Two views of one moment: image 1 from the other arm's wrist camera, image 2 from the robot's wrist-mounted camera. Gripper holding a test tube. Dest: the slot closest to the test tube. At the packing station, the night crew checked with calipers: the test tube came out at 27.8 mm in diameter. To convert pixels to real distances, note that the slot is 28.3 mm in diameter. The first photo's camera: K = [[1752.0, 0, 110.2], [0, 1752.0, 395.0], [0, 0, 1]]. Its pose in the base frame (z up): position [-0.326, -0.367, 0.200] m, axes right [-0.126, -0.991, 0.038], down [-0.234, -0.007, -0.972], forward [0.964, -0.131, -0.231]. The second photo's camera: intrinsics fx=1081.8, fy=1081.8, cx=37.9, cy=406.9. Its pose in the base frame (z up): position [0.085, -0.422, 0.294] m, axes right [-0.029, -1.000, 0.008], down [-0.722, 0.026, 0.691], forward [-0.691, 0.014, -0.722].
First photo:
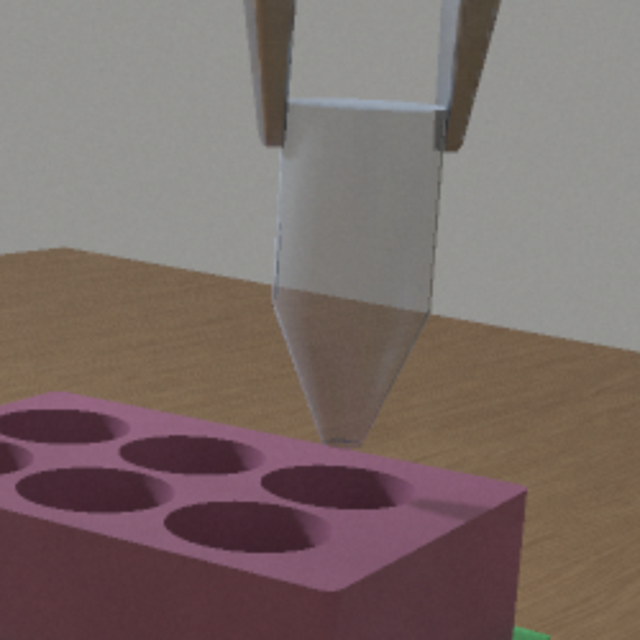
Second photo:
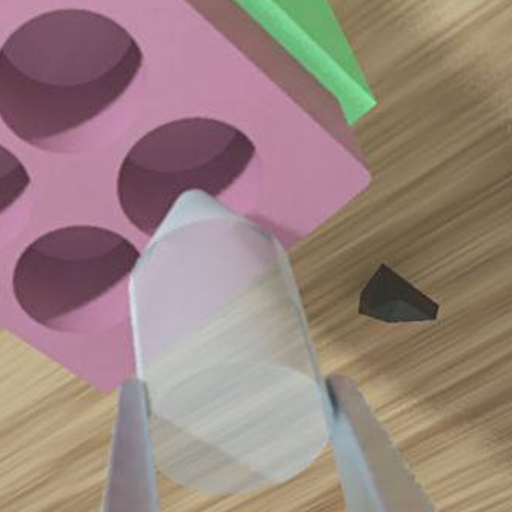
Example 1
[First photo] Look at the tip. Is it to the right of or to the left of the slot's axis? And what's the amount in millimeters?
0.0 mm
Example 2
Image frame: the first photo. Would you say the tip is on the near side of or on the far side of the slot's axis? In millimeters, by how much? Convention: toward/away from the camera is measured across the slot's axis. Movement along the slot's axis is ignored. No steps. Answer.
0.0 mm
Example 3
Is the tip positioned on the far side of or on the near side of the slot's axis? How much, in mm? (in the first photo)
0.0 mm
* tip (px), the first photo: (341, 444)
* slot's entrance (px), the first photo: (338, 486)
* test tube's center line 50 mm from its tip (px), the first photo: (360, 165)
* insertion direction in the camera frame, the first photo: [-0.04, 0.97, 0.23]
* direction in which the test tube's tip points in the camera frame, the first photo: [-0.04, 0.97, 0.23]
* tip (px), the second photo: (194, 205)
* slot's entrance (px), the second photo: (189, 183)
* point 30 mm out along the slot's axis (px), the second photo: (208, 276)
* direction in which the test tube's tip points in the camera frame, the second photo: [-0.01, -0.69, 0.72]
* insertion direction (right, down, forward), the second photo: [-0.01, -0.69, 0.72]
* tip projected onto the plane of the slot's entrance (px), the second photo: (189, 183)
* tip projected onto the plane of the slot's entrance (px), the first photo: (338, 486)
